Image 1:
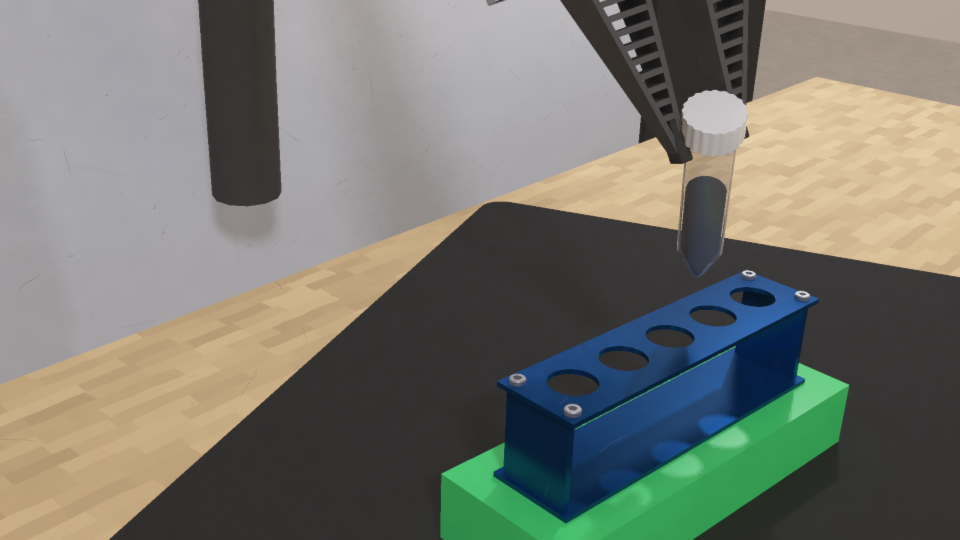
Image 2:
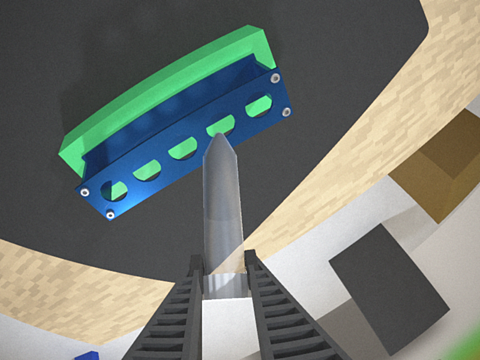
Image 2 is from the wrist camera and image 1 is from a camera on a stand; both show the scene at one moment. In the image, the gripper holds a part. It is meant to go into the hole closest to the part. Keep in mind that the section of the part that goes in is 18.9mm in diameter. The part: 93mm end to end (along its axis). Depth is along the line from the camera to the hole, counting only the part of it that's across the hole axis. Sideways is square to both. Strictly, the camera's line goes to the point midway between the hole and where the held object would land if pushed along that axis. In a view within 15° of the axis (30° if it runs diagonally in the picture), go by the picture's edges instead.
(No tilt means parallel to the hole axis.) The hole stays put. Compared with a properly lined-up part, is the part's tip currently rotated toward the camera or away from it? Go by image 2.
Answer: The tip is rotated 14.4° toward the camera.

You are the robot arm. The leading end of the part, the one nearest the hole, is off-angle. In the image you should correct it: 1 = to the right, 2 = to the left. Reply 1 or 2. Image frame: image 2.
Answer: 2

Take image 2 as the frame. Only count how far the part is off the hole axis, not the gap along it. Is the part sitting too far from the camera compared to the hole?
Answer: No

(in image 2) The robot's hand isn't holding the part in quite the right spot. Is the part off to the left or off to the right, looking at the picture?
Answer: It's off to the left.
